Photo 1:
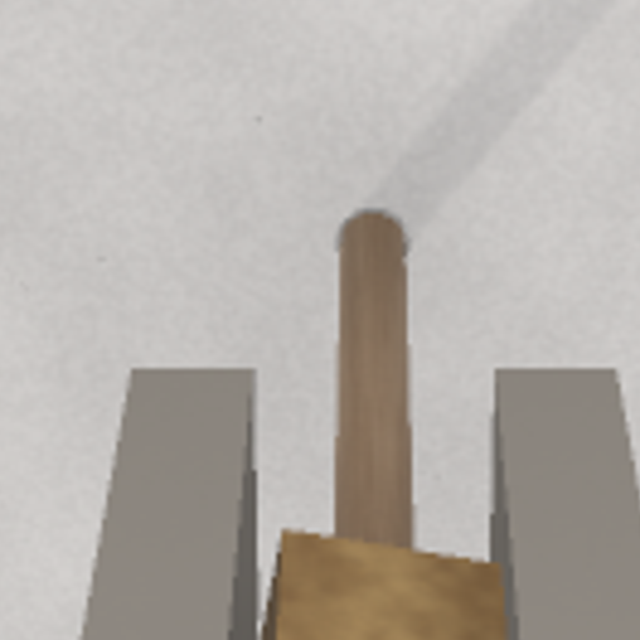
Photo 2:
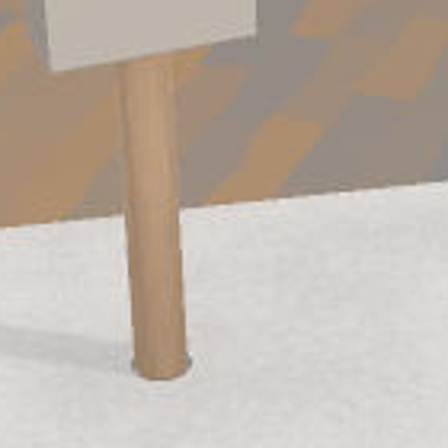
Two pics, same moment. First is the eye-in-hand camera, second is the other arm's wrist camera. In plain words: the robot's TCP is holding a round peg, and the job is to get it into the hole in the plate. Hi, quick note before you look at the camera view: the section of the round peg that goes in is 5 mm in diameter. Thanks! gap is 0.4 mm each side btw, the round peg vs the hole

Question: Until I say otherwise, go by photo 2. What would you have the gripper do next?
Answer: It's lined up and straight, so push it straight in.
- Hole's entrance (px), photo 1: (373, 241)
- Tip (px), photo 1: (373, 241)
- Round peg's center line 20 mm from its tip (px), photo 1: (373, 374)
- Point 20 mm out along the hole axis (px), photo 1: (373, 373)
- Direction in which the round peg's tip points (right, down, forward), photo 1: [0.00, -0.41, 0.91]
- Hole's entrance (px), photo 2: (161, 363)
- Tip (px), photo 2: (161, 362)
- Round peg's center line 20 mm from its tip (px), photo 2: (149, 173)
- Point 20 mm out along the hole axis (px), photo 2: (149, 175)
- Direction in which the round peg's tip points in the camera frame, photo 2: [0.06, 0.91, 0.41]
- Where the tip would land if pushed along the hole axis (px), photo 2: (161, 363)
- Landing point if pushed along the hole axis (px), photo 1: (373, 240)

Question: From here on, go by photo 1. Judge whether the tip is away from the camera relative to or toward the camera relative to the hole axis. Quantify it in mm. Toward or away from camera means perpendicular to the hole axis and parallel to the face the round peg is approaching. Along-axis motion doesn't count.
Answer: 0.0 mm
